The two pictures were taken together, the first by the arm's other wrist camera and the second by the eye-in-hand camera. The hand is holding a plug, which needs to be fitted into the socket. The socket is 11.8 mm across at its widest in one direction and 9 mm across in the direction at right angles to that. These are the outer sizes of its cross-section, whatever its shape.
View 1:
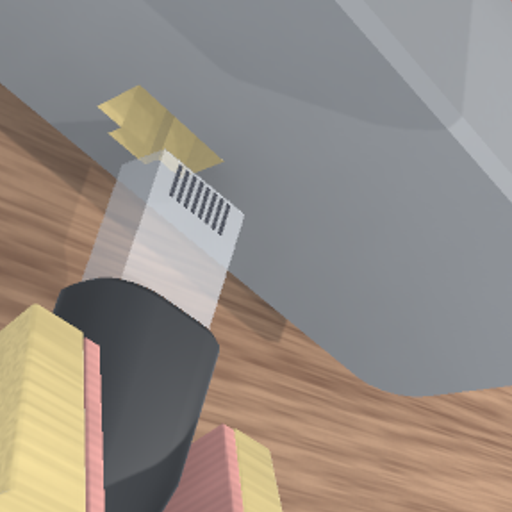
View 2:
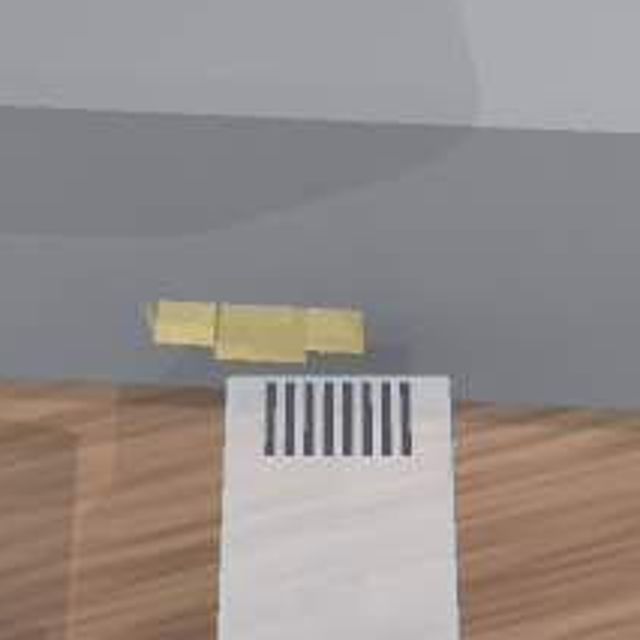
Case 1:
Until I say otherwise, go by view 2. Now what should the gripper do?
Tilt the plug's back end 3.3 deg left, pivoting on its tip. Shift the plug 4.7 mm left. Then guide it straight in.
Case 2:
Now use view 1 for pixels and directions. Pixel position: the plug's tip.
x=184, y=187
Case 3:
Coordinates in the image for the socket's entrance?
x=161, y=134
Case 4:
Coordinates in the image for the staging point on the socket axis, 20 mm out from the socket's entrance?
x=94, y=303
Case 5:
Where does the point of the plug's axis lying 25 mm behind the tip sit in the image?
x=111, y=410
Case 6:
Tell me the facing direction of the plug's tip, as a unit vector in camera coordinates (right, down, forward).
[0.27, -0.93, 0.26]
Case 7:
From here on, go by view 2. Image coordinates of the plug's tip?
x=338, y=391
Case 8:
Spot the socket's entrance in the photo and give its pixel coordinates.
x=255, y=327
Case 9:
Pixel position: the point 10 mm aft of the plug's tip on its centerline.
x=338, y=602
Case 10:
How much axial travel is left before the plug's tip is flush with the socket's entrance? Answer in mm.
3.1 mm
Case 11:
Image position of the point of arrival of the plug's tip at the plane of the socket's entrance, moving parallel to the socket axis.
x=341, y=331
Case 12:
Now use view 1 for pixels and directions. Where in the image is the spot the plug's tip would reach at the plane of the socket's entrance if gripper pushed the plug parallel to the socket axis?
x=194, y=163
